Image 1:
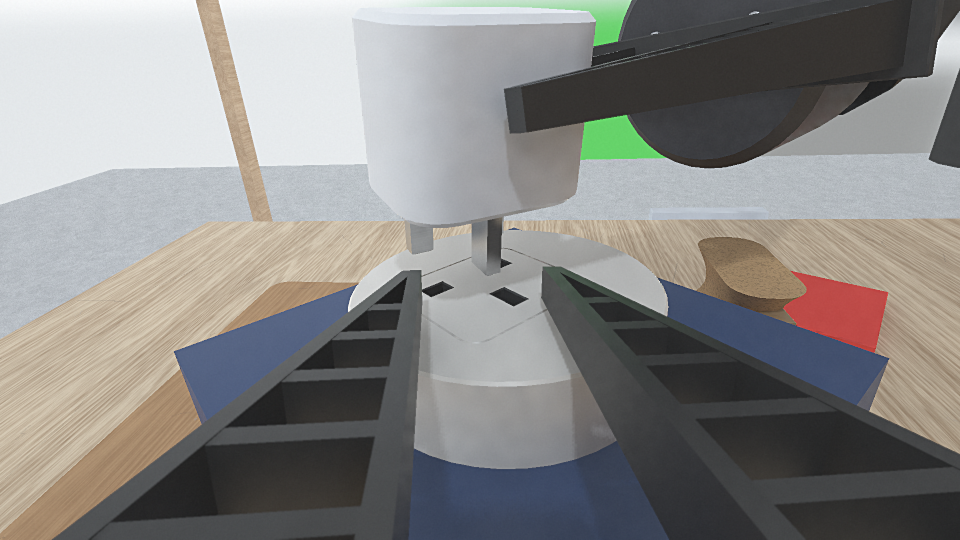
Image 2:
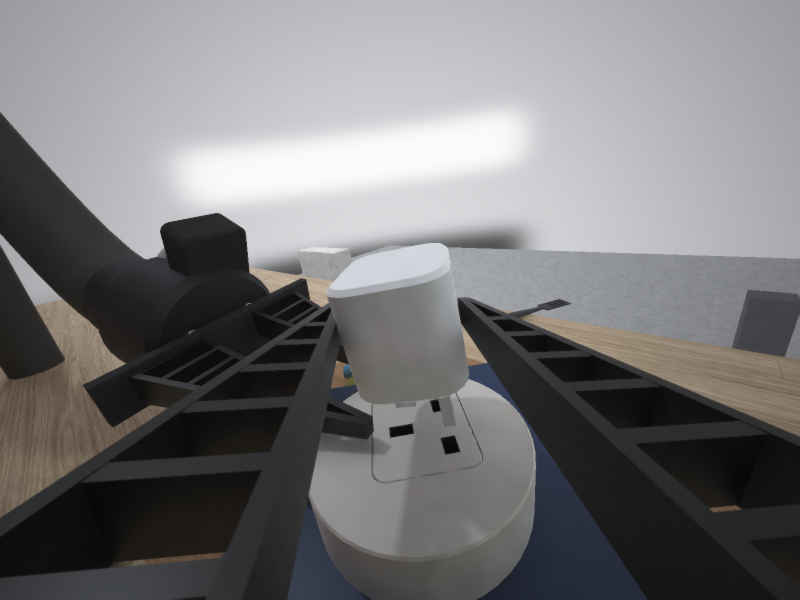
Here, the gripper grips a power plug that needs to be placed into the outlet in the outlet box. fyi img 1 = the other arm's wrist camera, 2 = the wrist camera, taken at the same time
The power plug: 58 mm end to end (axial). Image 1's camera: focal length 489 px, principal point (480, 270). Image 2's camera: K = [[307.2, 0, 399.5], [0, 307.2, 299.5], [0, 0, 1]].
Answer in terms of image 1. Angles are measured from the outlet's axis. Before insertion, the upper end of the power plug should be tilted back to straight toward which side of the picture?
Left
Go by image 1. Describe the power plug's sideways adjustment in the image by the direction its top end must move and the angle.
Left, 3.2°
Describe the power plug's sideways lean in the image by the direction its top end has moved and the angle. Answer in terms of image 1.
Right, 3.2°
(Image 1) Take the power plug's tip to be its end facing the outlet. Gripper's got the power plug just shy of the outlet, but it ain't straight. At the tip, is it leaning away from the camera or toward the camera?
Away
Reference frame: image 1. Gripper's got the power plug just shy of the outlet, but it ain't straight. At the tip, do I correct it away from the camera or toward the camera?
Toward
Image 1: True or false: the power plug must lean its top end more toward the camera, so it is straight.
False
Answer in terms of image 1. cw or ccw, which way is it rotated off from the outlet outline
cw
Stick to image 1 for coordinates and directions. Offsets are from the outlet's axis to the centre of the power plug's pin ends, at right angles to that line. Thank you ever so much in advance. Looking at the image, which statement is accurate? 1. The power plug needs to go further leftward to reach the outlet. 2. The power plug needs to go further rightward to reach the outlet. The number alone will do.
2
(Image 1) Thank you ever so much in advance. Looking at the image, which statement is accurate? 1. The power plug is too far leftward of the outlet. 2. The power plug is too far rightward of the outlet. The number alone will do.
1
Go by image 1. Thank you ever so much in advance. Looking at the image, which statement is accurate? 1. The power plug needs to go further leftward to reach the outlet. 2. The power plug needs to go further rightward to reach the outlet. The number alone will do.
2
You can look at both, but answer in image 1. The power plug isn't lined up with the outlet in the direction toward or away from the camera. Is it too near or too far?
Too far
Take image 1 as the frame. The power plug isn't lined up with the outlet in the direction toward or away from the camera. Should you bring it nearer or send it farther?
Nearer
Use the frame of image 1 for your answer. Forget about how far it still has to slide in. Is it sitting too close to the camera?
No
